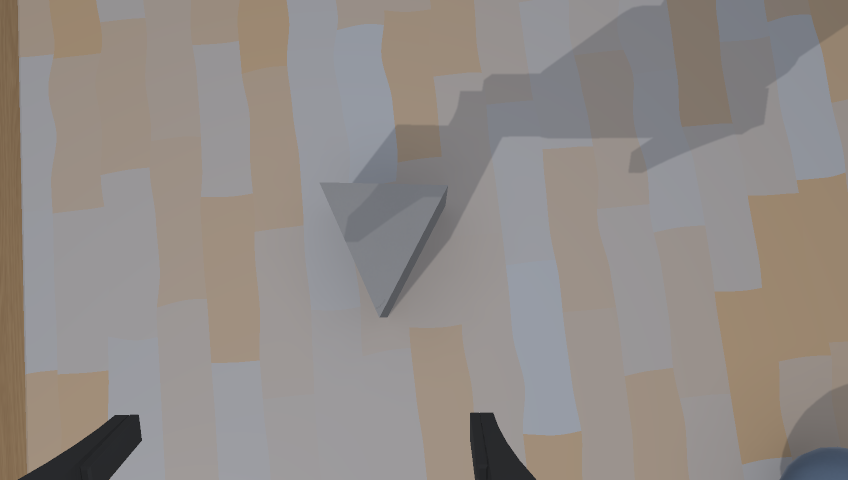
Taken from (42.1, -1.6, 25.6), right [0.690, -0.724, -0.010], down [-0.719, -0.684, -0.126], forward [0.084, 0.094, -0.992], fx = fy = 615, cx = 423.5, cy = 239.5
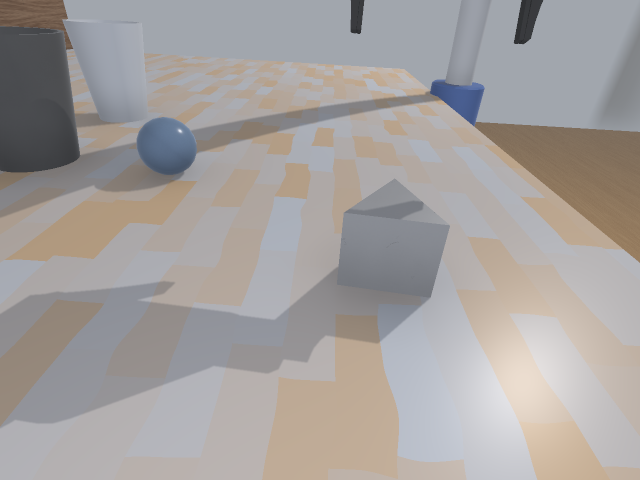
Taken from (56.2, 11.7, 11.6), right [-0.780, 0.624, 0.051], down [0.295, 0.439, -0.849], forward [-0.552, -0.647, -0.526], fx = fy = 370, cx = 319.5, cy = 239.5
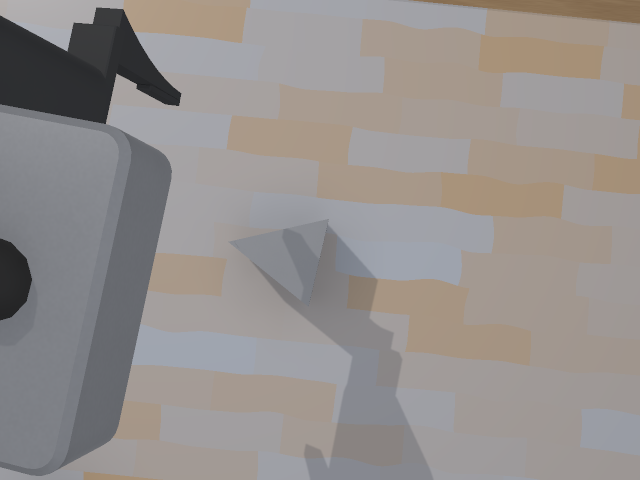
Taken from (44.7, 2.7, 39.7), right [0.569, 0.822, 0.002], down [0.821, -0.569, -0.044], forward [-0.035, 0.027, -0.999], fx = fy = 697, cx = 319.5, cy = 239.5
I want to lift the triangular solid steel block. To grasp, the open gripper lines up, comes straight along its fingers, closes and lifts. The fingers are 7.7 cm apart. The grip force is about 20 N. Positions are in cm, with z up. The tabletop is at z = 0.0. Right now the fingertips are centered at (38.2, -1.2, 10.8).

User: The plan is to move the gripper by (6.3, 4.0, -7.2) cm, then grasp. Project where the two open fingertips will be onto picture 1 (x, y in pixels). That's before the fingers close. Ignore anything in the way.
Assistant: (283, 185) and (494, 183)

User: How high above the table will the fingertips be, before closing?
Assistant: 3.6 cm

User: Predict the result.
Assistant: It's held firmly, and lifts cleanly.
